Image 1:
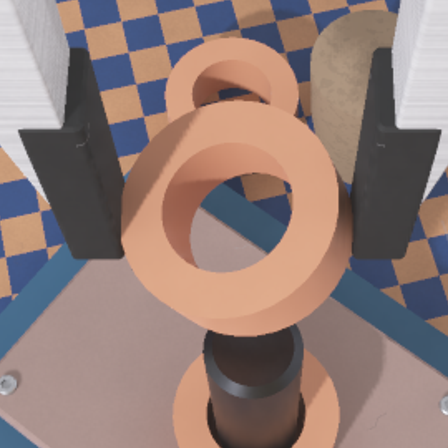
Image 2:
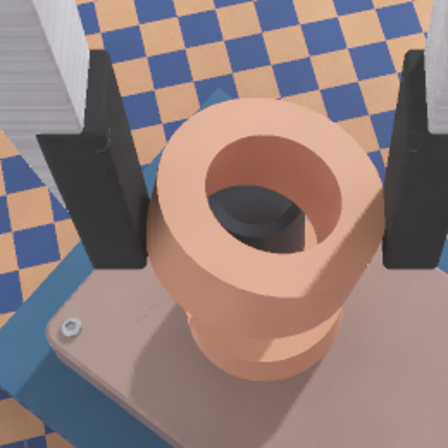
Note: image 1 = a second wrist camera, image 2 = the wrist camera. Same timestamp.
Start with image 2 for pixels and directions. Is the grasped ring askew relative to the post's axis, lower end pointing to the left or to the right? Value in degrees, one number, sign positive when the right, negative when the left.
-15
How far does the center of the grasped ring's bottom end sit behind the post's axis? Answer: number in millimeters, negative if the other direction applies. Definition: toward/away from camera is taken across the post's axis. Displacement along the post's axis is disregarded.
-15
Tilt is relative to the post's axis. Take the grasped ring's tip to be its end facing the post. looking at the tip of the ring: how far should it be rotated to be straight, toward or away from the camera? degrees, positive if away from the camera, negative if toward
+6°
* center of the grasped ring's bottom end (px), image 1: (250, 232)
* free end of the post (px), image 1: (253, 346)
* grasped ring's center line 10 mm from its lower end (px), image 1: (233, 214)
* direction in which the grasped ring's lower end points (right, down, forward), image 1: [0.24, 0.27, 0.93]
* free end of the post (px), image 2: (256, 188)
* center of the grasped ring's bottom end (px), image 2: (254, 240)
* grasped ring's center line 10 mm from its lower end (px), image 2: (268, 206)
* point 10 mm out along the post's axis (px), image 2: (254, 160)
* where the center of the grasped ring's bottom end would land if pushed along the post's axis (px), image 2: (257, 270)
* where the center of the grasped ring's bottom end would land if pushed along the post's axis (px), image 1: (251, 261)
